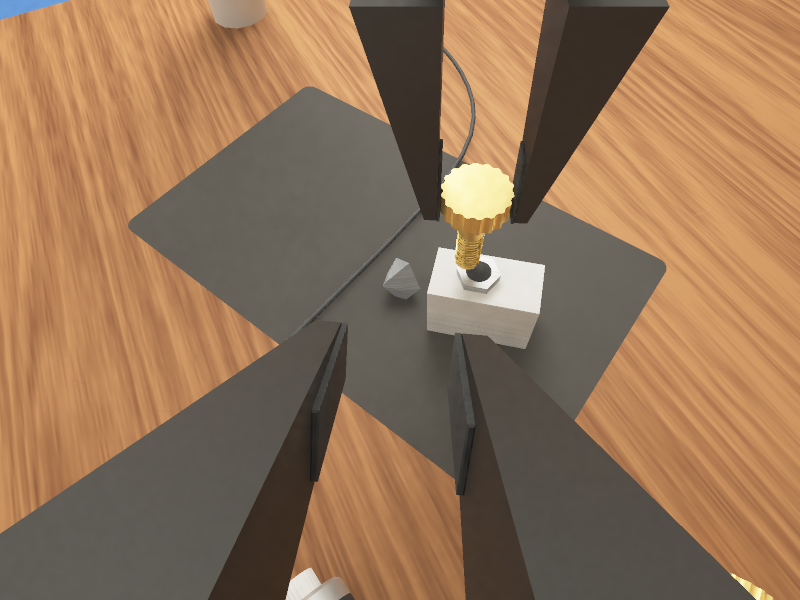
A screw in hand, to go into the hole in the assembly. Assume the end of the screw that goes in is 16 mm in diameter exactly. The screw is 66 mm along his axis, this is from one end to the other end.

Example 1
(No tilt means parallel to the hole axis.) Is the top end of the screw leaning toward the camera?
Yes

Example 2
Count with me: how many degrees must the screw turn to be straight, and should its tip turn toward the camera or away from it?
2 degrees, toward the camera.

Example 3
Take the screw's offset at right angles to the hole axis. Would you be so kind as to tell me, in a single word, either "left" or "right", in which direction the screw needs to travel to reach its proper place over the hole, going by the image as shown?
right
